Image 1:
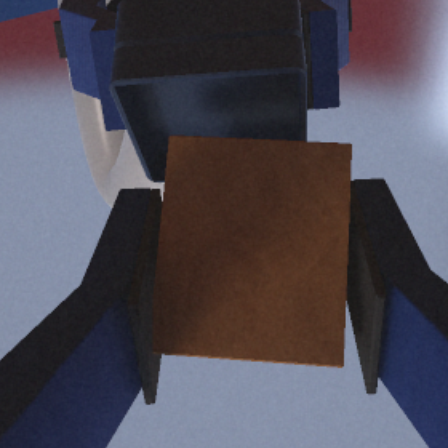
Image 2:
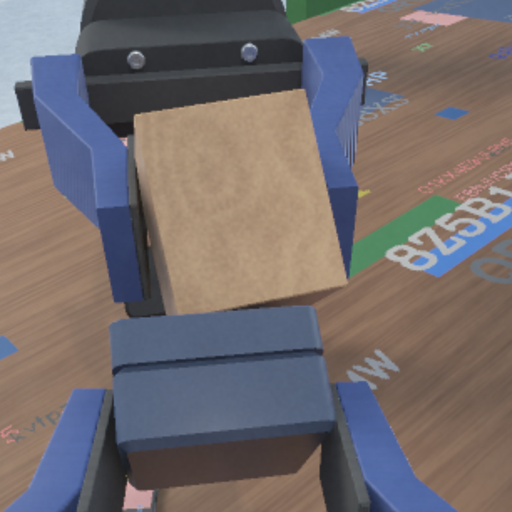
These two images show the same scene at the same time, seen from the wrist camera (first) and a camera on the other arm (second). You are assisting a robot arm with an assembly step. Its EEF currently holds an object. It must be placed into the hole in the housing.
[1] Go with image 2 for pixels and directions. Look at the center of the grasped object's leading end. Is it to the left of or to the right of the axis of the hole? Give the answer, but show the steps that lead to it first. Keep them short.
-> Leading end at (250, 313), hole at (209, 351)
Gap along the axis ≈ 8.2 mm
Pushed straight in, it lands at (256, 348)
Its miss has a component of 46.2 px to the right
Scale that way ≈ 4.76 px/mm
Offset = 46.2 / 4.76 = 9.7 mm
Final answer: Right

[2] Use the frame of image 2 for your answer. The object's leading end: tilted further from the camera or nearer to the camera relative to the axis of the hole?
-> Further

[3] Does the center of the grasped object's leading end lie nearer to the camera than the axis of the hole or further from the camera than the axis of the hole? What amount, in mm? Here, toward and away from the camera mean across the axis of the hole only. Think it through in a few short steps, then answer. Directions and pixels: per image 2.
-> Leading end at (250, 313), hole at (209, 351)
Gap along the axis ≈ 8.2 mm
Pushed straight in, it lands at (256, 348)
Its miss has a component of 3.2 px further from the camera
Scale that way ≈ 1.79 px/mm
Offset = 3.2 / 1.79 = 1.8 mm
Final answer: Further, 1.8 mm

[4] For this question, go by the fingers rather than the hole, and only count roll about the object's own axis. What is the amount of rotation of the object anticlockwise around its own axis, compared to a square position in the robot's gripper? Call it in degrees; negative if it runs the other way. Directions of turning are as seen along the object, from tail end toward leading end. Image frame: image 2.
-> 4

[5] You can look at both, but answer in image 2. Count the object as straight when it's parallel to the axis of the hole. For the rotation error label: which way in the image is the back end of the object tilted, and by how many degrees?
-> Left, 5°

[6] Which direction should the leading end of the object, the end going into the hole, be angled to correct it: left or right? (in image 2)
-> left

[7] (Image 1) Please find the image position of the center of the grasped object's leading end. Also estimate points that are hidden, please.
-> (265, 160)

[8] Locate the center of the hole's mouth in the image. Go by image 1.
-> (218, 133)

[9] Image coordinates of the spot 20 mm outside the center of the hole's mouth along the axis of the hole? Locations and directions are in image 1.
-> (218, 215)

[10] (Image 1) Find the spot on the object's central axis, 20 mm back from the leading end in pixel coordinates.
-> (258, 256)

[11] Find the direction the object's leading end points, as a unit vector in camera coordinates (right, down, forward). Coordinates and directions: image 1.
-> [0.07, -0.98, 0.21]

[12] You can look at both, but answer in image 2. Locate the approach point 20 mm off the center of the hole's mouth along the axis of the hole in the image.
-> (199, 267)

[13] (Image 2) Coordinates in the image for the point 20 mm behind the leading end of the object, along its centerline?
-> (230, 222)

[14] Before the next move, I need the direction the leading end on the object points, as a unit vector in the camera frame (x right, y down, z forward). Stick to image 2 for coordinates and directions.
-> [0.22, 0.98, 0.00]

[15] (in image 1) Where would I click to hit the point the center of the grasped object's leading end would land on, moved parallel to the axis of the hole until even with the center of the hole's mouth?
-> (263, 128)
